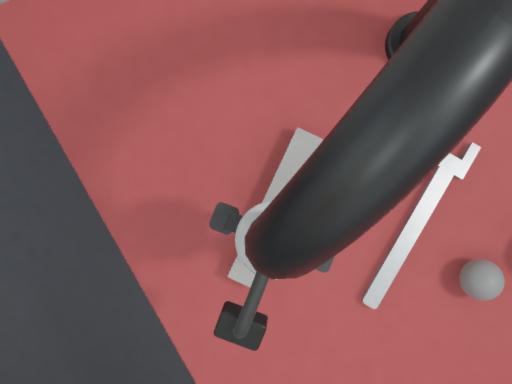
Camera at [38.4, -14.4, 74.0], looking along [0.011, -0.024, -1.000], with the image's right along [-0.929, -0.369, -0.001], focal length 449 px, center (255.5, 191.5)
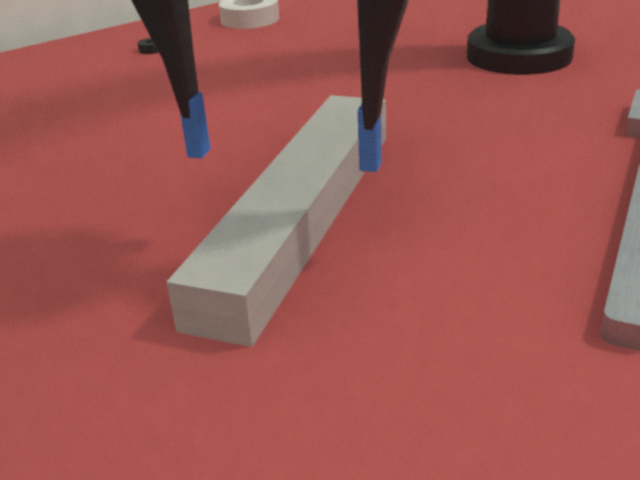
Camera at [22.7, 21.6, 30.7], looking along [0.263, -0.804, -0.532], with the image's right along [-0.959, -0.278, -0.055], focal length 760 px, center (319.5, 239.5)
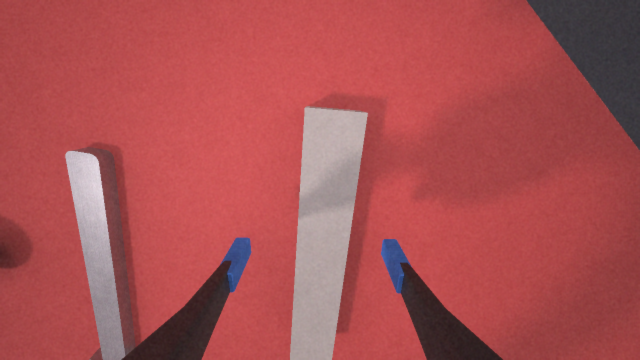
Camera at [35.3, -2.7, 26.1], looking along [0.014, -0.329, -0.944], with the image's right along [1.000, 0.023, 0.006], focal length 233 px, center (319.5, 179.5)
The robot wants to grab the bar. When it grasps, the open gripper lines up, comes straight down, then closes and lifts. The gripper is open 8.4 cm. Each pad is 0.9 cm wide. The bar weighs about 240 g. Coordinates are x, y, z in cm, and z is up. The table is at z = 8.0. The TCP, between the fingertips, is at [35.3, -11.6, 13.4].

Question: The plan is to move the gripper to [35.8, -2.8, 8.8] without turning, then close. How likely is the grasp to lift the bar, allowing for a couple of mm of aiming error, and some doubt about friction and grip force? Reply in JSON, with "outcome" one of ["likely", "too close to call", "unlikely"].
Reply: {"outcome": "too close to call"}

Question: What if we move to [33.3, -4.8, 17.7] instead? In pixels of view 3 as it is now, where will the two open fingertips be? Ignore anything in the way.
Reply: [149, 157] and [376, 161]

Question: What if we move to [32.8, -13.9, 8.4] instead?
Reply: [239, 233] and [335, 234]

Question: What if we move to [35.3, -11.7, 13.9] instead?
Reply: [248, 251] and [383, 252]

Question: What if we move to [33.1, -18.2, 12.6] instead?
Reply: [231, 312] and [340, 312]

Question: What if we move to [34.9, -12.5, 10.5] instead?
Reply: [256, 232] and [365, 234]

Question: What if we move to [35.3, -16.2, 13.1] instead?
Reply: [256, 297] and [373, 298]

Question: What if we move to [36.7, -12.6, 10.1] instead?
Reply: [280, 231] and [386, 232]

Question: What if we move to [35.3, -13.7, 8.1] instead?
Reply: [269, 230] and [363, 231]
